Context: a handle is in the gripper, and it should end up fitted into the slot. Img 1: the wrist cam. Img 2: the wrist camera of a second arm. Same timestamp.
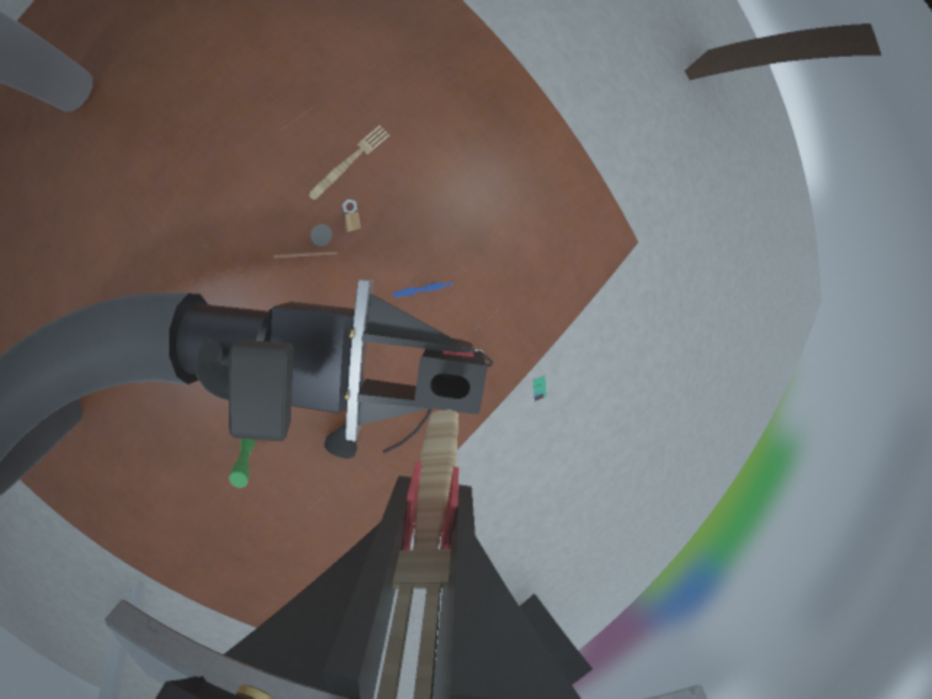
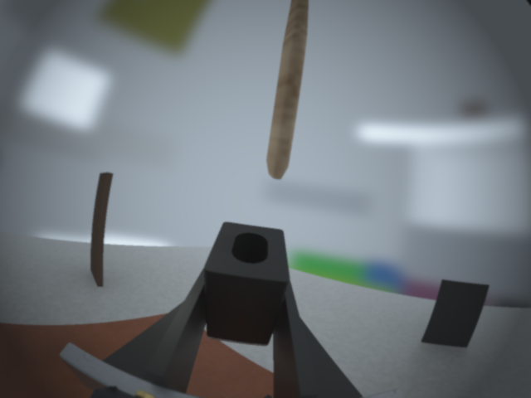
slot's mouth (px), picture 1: (450, 386)
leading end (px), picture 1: (444, 413)
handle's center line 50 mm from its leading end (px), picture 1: (436, 473)
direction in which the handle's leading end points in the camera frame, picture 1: [0.03, -0.21, 0.98]
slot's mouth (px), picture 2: (250, 246)
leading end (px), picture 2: (274, 176)
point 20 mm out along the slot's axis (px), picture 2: (258, 192)
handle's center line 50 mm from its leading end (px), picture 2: (296, 20)
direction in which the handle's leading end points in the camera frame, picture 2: [-0.13, 0.93, 0.34]
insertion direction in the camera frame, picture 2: [-0.13, 0.93, 0.35]
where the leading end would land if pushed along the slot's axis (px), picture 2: (262, 249)
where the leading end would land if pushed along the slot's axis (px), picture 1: (447, 394)
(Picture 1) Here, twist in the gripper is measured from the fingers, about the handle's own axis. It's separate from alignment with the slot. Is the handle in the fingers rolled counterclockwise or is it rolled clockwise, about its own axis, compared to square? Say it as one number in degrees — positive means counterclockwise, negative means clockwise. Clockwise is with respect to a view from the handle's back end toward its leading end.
14
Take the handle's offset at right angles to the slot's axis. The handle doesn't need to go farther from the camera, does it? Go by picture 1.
No, it doesn't.
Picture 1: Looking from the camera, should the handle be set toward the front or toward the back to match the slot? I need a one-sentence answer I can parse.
It should be set toward the front.
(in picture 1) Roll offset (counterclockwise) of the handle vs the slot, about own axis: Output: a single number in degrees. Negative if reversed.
14
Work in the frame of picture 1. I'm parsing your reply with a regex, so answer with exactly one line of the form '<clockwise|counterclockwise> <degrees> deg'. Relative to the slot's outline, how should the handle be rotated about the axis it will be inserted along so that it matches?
clockwise 14 deg
